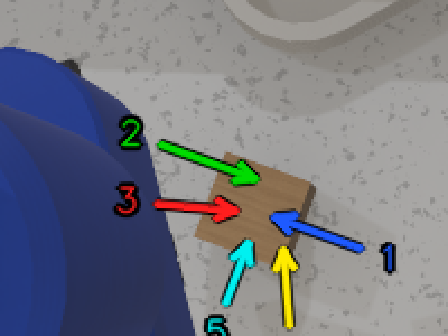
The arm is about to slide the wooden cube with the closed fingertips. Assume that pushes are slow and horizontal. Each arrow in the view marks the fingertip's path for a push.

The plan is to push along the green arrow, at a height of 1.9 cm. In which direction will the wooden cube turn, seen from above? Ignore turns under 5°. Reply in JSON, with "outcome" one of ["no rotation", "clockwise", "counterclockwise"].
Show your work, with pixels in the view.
The push goes from [161, 144] to [254, 178].
In the view, it goes mostly right.
The center of mass is at [258, 211].
The push's line passes above the center of mass.
Pushing right, above the center of mass, turns it clockwise.
Answer: {"outcome": "clockwise"}
